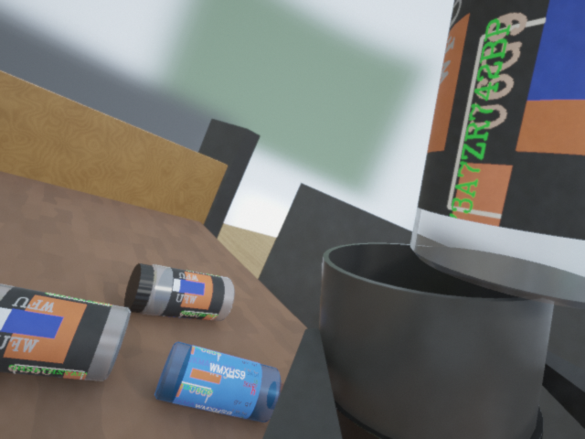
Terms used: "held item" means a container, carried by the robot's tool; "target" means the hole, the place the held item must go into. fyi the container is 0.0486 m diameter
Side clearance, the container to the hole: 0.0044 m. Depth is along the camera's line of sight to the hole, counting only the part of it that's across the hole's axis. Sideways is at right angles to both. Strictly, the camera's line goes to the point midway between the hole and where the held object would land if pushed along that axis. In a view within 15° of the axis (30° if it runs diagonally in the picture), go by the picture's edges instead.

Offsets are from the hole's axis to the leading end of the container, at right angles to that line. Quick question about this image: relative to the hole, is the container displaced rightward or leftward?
It's displaced rightward.

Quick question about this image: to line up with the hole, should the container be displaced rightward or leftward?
It should be displaced leftward.

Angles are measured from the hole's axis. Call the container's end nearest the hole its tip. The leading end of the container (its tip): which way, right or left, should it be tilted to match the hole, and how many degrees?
Right, 5°

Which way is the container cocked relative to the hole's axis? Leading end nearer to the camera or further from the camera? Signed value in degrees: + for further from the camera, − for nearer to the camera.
1

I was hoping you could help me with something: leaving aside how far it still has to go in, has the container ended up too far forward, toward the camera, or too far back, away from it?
forward

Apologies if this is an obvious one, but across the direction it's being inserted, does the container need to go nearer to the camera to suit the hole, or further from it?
further
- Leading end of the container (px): (508, 270)
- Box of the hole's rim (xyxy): [328, 243, 545, 297]
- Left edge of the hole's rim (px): (335, 249)
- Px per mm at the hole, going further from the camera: 0.8
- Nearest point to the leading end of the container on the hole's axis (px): (424, 256)
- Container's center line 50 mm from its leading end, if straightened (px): (534, 67)
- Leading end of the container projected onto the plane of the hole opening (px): (507, 278)
